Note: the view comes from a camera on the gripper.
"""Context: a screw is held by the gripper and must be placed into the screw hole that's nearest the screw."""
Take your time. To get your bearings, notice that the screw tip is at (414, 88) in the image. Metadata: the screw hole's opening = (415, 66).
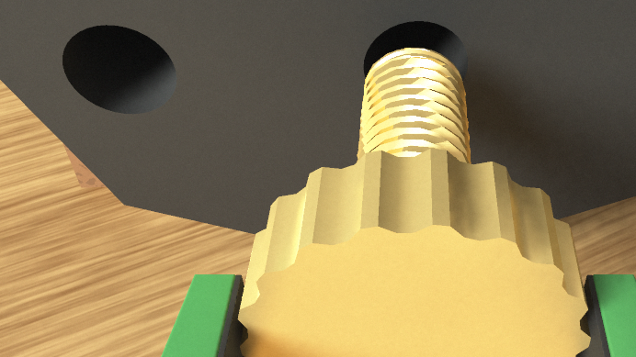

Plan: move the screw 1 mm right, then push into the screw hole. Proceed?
No. Tilt the screw's tail end 4° right and 3° away from the camera, pivoting on its tip. Then make that move, and slide it straight in.
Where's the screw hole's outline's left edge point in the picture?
(364, 73)
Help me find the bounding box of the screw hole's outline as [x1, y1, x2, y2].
[363, 21, 467, 107]
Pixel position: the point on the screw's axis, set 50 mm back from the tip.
(414, 286)
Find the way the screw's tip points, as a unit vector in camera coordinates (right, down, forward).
[0.00, -0.70, 0.71]
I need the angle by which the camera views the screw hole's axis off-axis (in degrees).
36°
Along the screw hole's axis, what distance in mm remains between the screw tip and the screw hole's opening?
7 mm
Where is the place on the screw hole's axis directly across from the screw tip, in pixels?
(418, 88)
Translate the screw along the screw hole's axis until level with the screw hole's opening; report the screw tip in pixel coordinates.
(411, 66)
